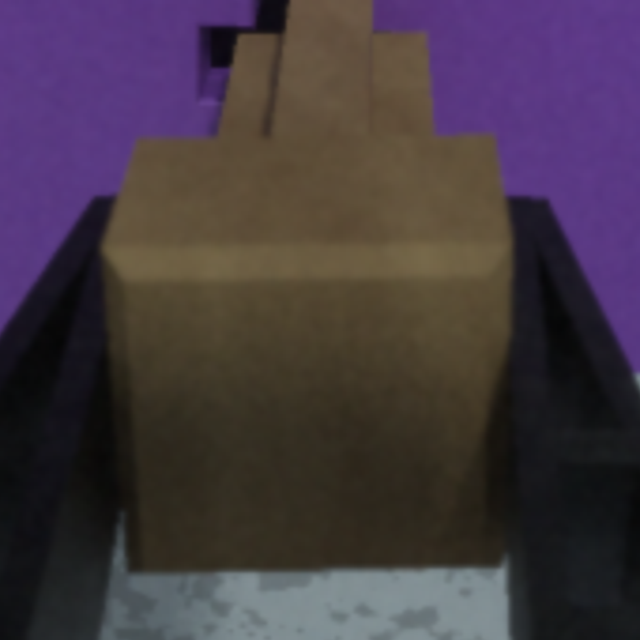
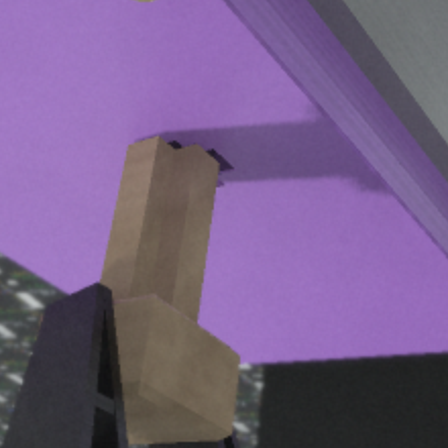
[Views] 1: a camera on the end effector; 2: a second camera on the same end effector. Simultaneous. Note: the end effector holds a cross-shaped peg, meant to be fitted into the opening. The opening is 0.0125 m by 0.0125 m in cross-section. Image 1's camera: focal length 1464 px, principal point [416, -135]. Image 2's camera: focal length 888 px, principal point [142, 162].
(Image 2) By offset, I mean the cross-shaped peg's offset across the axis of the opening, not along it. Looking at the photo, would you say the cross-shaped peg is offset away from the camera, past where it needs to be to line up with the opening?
No
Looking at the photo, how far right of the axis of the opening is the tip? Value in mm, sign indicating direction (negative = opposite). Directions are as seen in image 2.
-2.0
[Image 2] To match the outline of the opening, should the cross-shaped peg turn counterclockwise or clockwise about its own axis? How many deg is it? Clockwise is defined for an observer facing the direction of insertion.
clockwise, 2°
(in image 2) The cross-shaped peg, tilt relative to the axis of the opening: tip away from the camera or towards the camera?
away
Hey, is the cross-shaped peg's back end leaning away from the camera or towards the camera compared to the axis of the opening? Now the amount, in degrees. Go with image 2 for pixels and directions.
towards, 2°
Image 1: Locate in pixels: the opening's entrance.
[293, 67]
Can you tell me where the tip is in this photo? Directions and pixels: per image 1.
[333, 66]
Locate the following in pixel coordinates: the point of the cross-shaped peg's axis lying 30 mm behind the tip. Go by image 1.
[315, 349]
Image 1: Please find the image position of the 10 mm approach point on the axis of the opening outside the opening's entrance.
[280, 137]
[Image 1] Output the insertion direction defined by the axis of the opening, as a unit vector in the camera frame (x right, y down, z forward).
[0.00, -0.29, 0.96]
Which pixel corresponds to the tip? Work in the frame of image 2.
[171, 161]
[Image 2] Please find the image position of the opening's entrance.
[185, 168]
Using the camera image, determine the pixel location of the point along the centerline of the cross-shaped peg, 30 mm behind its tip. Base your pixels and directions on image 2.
[134, 375]
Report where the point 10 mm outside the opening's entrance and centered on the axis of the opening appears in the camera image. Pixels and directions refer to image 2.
[174, 233]
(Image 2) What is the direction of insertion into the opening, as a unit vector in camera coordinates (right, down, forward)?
[0.17, -0.85, 0.50]
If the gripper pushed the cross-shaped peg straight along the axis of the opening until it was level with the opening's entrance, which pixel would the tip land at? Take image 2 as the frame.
[171, 159]
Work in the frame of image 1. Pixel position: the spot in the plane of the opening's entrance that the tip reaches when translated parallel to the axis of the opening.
[334, 64]
